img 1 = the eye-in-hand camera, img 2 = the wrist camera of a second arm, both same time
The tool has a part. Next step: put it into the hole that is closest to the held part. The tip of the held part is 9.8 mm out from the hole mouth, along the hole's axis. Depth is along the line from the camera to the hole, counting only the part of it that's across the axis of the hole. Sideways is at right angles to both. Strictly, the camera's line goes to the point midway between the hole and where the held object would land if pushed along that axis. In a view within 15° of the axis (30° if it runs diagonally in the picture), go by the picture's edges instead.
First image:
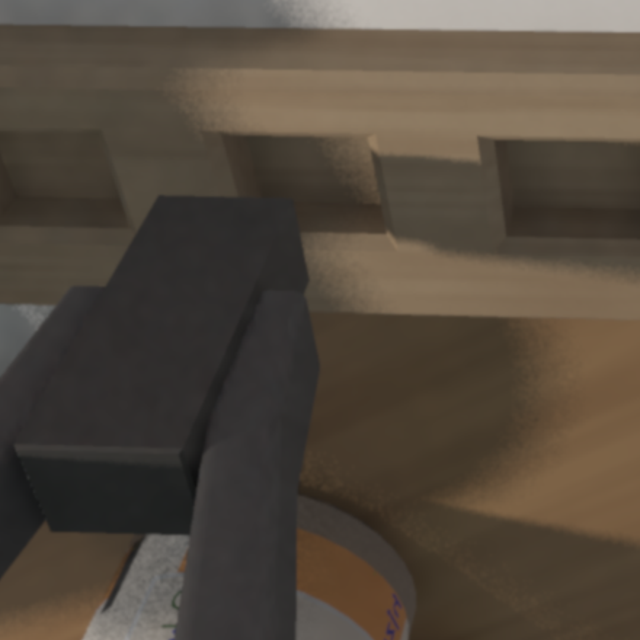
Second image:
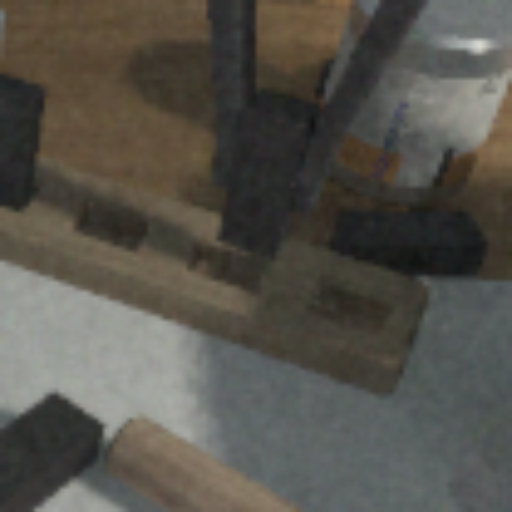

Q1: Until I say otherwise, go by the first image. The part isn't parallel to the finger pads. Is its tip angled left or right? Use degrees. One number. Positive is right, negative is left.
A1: 0
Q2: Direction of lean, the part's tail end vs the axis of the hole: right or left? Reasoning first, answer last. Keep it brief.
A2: Tip at (236,236)
30 mm back along its center line: (137,443)
If it were straight, that would be at (125,444)
The difference has a component of 10.3 px right
At about 11.72 px/mm, that's 10.3 / 11.72 = 0.9 mm
Its tail end leans asin(0.9 / 30) = 2° that way, so its tip points left
Final answer: right
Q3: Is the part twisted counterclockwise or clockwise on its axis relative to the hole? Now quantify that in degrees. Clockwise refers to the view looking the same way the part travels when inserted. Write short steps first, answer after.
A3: Across its tip, its midline runs from (171,235) to (302,238)
Matched to the hole, that would run from (171,236) to (301,236)
So it's rolled about 2° clockwise
Final answer: clockwise, 2°
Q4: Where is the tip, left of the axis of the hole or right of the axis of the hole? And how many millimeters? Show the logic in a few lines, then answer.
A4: Tip at (236,236), hole at (302,193)
Gap along the axis ≈ 9.8 mm
Pushed straight in, it lands at (265,183)
Its miss has a component of 37.4 px left
Scale that way ≈ 9.12 px/mm
Offset = 37.4 / 9.12 = 4.1 mm
Final answer: left, 4.1 mm
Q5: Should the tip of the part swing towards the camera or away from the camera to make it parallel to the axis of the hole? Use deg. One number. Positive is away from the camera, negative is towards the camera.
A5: -1
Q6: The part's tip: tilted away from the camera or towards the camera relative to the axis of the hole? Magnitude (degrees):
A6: away, 1°
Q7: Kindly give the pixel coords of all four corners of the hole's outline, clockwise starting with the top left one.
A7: (216,142), (364,144), (383,241), (243,238)
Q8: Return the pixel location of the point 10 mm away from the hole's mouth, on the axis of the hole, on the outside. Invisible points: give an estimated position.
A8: (275,248)
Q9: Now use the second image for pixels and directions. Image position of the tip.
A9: (252,238)
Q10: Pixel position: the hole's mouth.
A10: (229,262)
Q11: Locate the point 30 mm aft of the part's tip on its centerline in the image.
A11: (278,129)
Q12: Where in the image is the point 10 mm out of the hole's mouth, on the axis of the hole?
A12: (238,230)
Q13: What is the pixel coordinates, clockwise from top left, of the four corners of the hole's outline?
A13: (205,237), (269,259), (253,289), (187,266)
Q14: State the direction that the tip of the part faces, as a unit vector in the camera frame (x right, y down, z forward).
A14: [-0.03, 0.73, 0.68]
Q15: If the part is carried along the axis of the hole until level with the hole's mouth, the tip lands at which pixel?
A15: (243,271)
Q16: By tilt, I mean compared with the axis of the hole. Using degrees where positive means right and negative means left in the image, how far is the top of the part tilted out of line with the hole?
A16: -2°
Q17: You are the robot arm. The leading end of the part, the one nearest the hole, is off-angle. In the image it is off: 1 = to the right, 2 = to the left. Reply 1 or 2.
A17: 1
